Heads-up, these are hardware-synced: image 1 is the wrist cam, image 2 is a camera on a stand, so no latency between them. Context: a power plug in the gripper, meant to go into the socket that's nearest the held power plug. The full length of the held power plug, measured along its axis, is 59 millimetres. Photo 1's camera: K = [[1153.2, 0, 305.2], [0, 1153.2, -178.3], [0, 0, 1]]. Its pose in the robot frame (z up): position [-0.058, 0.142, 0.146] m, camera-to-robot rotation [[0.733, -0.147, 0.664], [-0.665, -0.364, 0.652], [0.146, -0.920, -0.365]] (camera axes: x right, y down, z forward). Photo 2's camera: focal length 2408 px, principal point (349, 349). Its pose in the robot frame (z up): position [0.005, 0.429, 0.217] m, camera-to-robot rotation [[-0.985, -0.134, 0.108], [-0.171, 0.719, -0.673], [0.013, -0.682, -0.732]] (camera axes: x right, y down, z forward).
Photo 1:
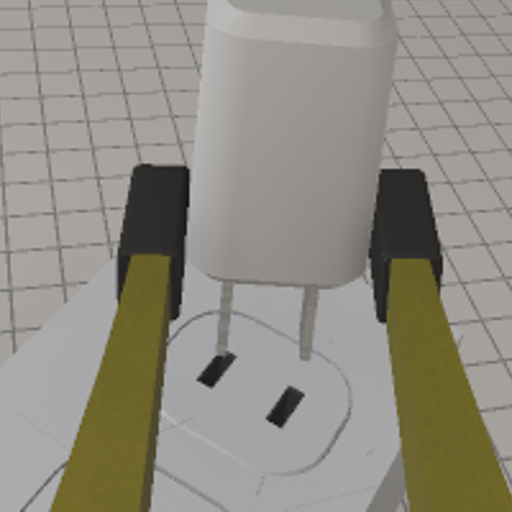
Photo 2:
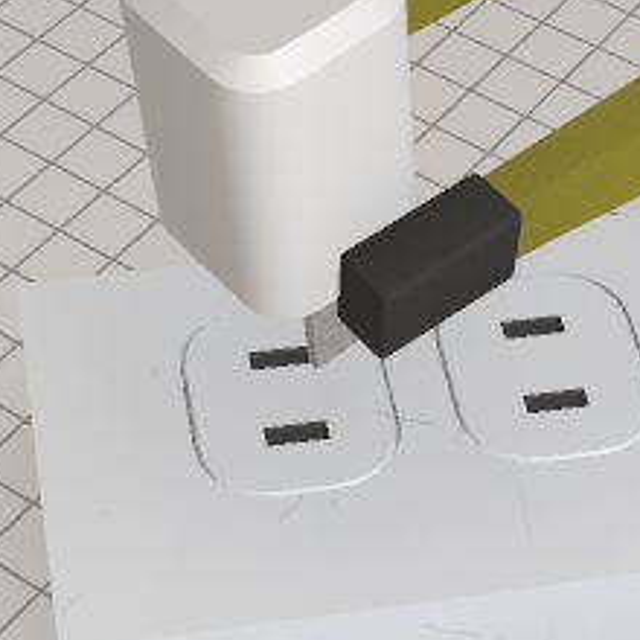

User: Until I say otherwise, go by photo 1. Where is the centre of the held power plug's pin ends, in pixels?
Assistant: (263, 346)

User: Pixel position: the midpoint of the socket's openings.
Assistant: (250, 387)

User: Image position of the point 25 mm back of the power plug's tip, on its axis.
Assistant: (279, 203)

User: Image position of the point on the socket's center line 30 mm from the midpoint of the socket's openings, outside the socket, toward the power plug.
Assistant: (276, 238)

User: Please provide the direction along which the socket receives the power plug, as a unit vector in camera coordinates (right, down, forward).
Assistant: [-0.15, 0.92, 0.36]

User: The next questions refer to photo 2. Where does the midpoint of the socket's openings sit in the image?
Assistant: (288, 395)

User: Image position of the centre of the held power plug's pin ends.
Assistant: (300, 322)

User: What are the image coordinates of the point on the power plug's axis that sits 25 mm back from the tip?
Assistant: (283, 186)

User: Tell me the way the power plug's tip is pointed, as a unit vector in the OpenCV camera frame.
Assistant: [0.06, 0.60, 0.80]

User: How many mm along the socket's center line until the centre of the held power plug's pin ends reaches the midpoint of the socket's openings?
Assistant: 11 mm

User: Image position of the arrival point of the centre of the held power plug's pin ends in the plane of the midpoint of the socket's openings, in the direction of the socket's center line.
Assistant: (300, 384)

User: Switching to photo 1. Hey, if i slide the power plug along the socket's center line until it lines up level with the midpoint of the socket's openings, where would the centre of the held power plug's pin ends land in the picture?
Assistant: (253, 399)

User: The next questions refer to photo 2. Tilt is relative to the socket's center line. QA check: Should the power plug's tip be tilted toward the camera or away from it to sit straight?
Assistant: The tip should be tilted 6° toward the camera.

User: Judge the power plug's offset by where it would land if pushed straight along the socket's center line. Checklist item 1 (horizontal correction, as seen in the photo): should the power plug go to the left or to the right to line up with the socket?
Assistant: Left

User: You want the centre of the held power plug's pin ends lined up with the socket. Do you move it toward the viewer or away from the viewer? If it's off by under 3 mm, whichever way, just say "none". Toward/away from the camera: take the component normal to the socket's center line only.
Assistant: none

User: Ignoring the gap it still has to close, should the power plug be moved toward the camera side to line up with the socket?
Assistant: Yes

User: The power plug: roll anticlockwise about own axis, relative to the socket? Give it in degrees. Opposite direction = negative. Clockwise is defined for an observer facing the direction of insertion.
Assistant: 29

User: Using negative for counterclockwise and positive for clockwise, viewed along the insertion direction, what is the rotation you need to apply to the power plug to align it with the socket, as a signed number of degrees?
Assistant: +29°

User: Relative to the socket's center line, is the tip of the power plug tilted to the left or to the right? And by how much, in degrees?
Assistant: Right, 4°

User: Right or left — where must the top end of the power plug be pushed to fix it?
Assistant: It must be pushed to the right.

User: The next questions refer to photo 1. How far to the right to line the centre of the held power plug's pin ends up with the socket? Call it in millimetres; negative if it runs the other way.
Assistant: -1

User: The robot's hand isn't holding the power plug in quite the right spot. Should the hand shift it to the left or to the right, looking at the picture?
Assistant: It should shift it to the left.
